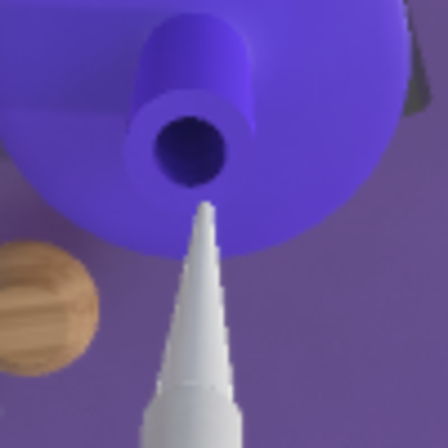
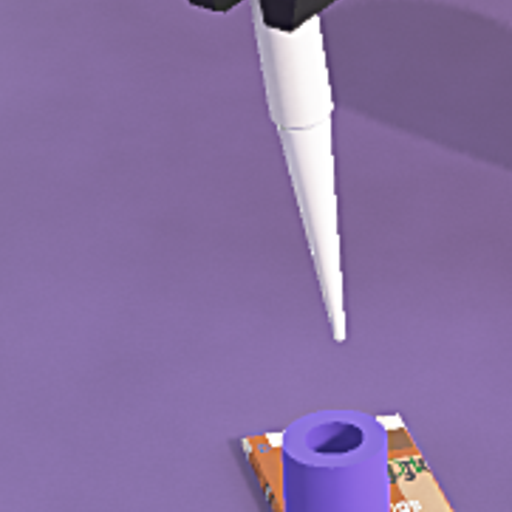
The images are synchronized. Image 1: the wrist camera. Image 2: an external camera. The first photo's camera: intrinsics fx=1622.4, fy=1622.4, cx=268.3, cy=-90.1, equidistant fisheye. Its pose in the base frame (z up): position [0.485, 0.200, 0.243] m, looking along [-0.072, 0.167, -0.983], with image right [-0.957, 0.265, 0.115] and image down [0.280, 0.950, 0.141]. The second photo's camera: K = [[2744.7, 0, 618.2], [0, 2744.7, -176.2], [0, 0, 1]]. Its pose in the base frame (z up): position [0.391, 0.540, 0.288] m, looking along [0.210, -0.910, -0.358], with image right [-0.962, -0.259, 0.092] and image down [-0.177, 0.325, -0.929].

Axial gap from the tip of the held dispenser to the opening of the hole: 16 mm
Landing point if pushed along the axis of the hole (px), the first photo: (206, 155)
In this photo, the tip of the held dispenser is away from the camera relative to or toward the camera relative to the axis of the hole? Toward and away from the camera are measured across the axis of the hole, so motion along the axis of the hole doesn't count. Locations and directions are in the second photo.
Toward
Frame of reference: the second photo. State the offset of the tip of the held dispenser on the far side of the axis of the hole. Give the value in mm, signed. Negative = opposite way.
-1
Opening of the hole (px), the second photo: (334, 438)
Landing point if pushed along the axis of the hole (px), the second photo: (342, 443)
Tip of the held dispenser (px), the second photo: (339, 337)
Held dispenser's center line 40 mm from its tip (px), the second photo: (294, 72)
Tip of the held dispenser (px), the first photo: (204, 207)
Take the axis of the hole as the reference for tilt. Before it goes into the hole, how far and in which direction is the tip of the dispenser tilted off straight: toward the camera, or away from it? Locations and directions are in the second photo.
6° away from the camera
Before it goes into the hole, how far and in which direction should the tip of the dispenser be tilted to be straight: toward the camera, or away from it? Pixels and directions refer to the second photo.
6° toward the camera
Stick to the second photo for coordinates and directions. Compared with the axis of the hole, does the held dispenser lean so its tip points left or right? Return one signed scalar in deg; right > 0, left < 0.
6
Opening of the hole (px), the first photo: (189, 152)
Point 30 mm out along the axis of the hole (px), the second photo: (327, 233)
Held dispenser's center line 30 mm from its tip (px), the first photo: (194, 391)
